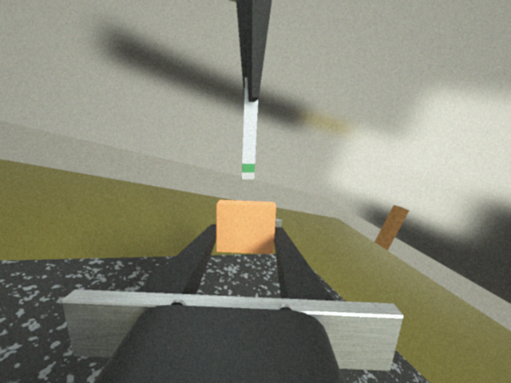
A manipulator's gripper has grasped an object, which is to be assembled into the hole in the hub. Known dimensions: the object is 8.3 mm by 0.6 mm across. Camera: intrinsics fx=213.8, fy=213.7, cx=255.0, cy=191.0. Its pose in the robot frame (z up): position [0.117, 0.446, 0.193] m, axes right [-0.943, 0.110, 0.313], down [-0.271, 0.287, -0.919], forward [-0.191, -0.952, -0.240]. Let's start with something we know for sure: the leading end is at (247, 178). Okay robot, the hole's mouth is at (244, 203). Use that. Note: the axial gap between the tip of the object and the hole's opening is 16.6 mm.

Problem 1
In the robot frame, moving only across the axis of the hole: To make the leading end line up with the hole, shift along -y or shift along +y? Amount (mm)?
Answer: Hard to tell from this view: somewhere between 4.0 mm -y and 7.0 mm +y. I'd look again from closer, or from another side.
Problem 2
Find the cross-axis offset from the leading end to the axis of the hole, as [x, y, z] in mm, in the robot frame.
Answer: [1.6, -1.8, -0.6]
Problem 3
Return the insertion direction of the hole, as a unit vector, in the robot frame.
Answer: [-0.27, 0.09, -0.96]
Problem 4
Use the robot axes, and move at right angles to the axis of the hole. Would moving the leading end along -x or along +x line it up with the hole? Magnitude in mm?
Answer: 1.6 mm +x
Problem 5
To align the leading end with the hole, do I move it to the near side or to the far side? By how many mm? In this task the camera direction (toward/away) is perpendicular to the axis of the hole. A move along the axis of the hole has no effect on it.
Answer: Unclear from this view: somewhere between 8.0 mm to the near side and 4.0 mm to the far side. I'd look again from closer, or from another side.
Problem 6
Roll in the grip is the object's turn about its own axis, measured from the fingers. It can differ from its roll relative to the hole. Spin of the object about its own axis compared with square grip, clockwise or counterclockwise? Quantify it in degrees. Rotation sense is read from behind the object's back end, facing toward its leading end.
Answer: Unclear from this view: somewhere between 5 degrees clockwise and 32 degrees counterclockwise. A closer look or another angle would help.
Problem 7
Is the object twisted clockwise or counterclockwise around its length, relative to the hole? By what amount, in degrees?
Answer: Can't tell exactly from this view: somewhere between 5 degrees clockwise and 32 degrees counterclockwise. I'd look again from closer, or from another side.
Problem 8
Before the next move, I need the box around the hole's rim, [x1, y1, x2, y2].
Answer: [237, 202, 251, 203]
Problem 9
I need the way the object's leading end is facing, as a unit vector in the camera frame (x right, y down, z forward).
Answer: [-0.05, 0.97, 0.22]
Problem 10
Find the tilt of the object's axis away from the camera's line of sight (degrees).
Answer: 81
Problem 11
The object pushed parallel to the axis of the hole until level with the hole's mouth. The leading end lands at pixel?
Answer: (247, 203)
